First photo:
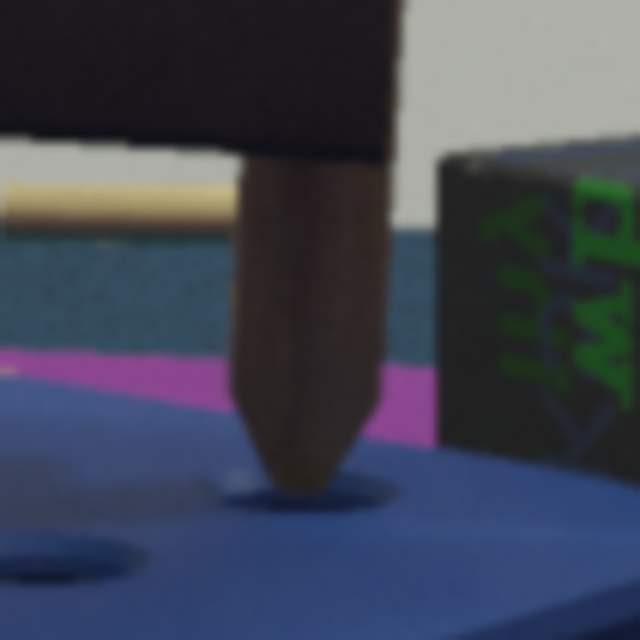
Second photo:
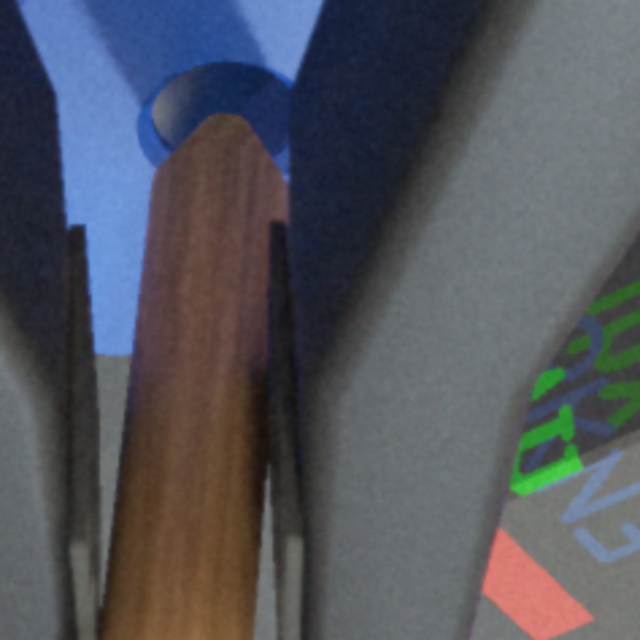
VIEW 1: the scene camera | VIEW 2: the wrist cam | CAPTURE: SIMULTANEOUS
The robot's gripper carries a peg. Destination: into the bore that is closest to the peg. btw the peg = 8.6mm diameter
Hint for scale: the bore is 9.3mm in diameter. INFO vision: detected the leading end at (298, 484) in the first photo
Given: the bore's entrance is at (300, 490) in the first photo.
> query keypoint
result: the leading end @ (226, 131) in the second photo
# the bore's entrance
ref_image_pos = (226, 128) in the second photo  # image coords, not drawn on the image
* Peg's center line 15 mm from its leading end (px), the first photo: (313, 218)
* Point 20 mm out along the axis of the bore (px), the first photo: (300, 126)
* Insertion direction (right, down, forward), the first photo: [0.00, 1.00, 0.04]
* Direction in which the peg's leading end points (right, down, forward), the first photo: [-0.04, 0.99, 0.15]
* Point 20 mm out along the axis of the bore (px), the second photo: (237, 368)
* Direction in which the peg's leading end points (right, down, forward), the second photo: [0.05, -0.85, 0.53]
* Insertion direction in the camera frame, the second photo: [-0.06, -0.82, 0.57]
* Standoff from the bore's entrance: 0 mm
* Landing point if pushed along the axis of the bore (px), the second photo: (226, 127)
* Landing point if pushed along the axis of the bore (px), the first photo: (298, 490)
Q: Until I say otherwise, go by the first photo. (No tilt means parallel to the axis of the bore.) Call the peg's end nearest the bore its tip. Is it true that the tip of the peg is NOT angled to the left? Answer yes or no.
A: no
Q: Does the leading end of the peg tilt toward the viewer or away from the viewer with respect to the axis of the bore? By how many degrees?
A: Away, 6°
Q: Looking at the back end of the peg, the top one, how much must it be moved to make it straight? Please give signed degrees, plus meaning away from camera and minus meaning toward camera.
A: +6°
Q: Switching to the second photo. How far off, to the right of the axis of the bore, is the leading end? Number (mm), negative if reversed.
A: 0
